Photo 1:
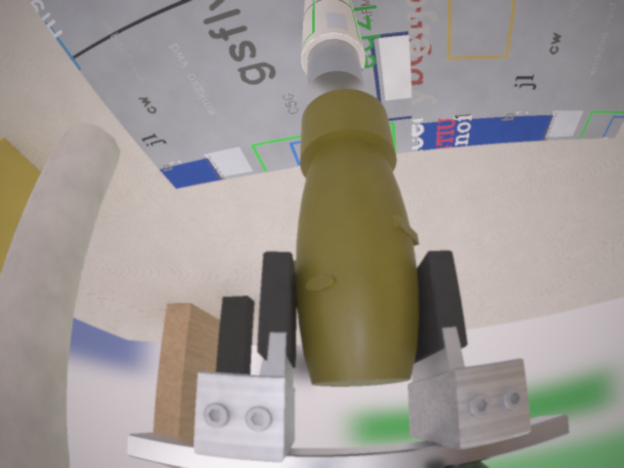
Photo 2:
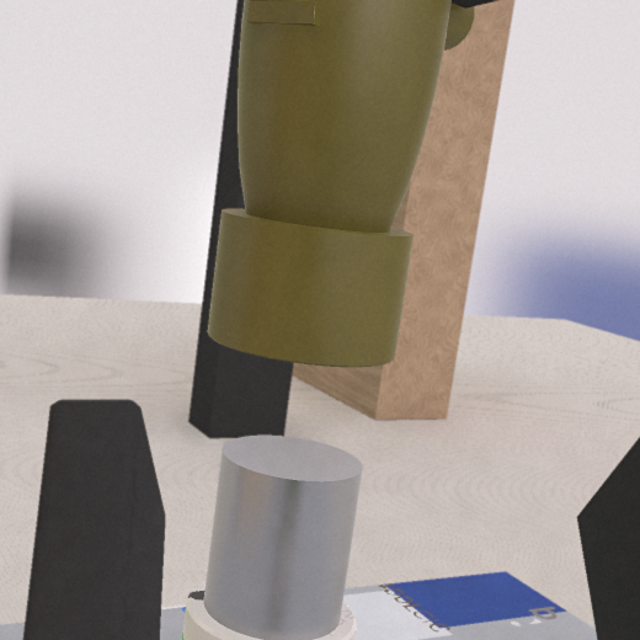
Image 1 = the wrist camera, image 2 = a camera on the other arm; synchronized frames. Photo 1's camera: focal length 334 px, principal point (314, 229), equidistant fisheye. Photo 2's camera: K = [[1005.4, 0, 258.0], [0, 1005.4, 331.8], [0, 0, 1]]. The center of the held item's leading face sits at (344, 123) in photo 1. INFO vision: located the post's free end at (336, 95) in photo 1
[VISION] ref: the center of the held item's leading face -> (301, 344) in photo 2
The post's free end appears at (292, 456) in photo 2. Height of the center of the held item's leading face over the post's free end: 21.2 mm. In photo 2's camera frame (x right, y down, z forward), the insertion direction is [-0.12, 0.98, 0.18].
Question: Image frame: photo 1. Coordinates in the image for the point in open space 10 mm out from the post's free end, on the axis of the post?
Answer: (337, 110)
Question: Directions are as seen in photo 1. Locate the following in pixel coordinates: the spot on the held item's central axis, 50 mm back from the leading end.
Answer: (354, 241)
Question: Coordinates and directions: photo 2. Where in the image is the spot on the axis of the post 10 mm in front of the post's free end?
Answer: (299, 403)
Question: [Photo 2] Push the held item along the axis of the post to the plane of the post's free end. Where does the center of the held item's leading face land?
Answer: (285, 461)
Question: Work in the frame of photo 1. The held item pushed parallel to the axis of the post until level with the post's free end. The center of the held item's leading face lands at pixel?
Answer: (341, 90)
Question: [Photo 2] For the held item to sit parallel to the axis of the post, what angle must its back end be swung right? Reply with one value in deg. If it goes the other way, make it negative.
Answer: 0.0
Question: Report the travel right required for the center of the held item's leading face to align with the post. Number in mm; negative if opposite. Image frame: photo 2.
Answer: +1
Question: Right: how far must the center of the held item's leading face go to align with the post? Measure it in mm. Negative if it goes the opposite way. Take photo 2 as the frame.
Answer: +1
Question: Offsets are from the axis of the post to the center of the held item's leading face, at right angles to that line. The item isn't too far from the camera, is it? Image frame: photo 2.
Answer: No, it isn't.
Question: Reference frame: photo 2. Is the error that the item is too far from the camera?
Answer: No
